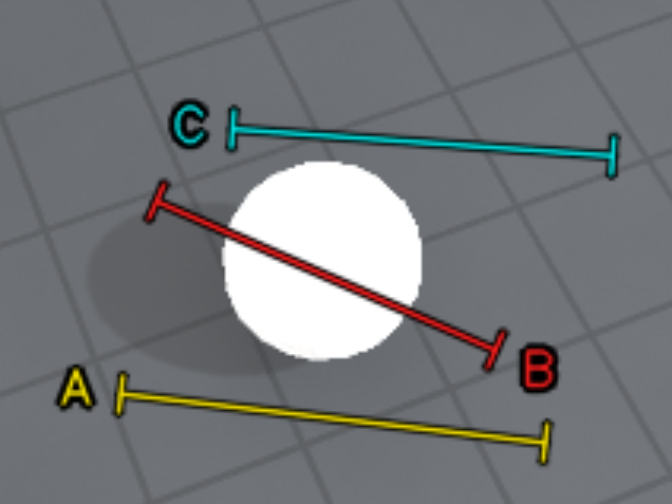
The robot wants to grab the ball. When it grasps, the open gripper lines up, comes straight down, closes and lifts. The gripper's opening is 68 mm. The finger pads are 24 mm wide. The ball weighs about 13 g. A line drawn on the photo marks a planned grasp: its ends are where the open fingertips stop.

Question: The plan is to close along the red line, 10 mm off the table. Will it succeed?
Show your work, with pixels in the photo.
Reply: Open fingertips: [156, 201] and [495, 350]
Way in: clear.
The fingers overlap it by 25 mm from their tips.
Width at the pads: 34 mm
Once gripped, the pads press on it head-on.
Weight: about 13 g
Center of mass: [321, 261], 2 mm horizontally from the middle of where it's gripped
The pads can hold that.
Answer: Yes
